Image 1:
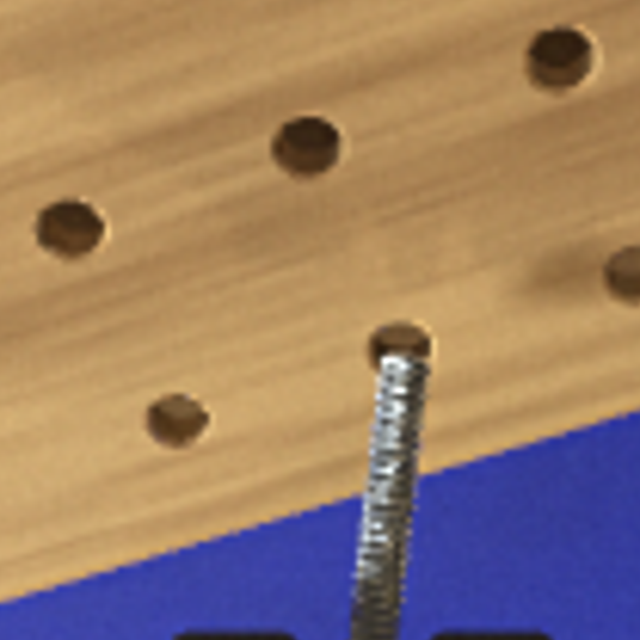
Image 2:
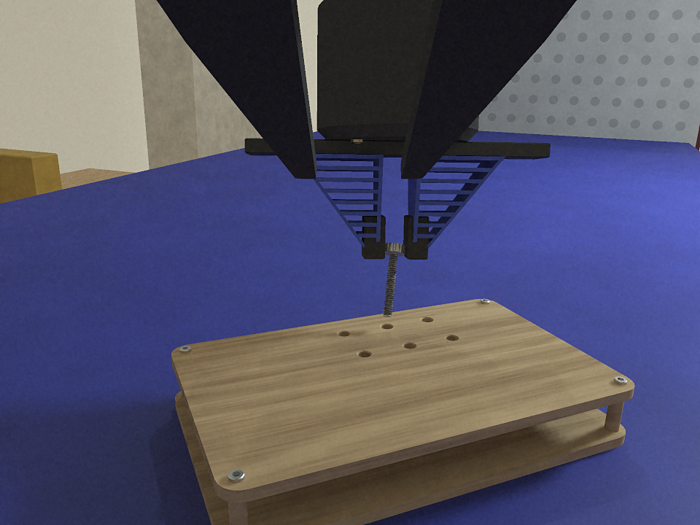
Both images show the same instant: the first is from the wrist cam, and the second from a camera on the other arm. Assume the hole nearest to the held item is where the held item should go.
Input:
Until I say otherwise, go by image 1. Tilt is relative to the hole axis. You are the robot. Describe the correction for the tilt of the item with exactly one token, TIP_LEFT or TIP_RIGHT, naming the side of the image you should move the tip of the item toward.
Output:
TIP_LEFT

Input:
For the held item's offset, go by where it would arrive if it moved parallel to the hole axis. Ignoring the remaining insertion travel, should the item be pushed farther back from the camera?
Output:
Yes.

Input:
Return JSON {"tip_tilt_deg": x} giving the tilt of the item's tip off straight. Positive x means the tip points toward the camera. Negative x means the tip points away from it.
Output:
{"tip_tilt_deg": 30.5}

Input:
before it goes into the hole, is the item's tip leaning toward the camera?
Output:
yes

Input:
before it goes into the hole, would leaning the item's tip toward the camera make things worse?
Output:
yes
